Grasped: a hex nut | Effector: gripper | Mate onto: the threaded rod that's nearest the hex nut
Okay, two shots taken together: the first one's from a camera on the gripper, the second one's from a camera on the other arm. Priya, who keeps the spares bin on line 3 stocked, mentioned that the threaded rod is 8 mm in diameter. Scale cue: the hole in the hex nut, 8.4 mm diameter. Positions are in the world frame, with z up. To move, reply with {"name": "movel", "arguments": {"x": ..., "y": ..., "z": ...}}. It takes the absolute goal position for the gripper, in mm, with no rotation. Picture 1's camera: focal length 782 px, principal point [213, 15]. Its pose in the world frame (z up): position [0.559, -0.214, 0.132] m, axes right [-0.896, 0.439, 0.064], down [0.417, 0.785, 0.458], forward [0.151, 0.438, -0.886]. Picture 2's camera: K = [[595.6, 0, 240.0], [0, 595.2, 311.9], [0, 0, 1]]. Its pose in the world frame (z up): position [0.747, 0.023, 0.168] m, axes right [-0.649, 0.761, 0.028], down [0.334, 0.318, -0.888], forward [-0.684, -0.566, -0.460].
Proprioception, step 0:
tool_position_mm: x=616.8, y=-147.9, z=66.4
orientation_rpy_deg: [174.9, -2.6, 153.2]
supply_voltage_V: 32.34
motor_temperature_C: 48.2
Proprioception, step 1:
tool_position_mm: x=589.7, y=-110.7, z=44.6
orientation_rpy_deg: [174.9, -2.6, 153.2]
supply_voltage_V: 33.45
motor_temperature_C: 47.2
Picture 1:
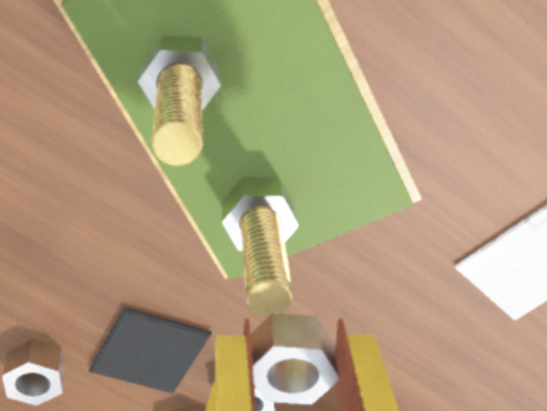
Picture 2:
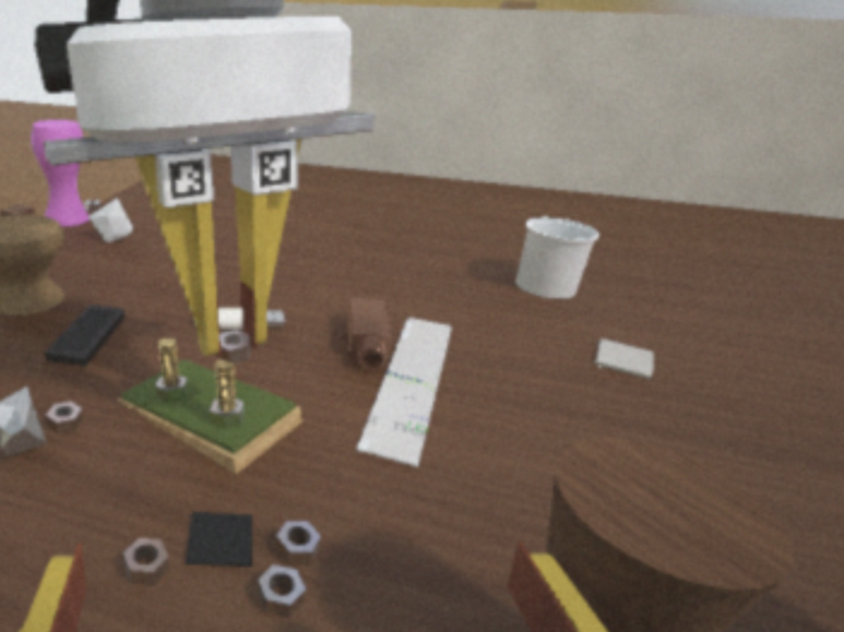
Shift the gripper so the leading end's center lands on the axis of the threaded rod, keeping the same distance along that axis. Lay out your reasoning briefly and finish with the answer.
Now at x=589.7, y=-110.7, z=44.6
Move by x=1.2, y=-4.6, z=-0.5
x: 589.7 + 1.2 = 590.9
y: -110.7 - 4.6 = -115.3
z: 44.6 - 0.5 = 44.1
Answer: {"name": "movel", "arguments": {"x": 590.9, "y": -115.3, "z": 44.1}}
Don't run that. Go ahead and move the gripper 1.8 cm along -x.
{"name": "movel", "arguments": {"x": 571.7, "y": -110.7, "z": 44.6}}
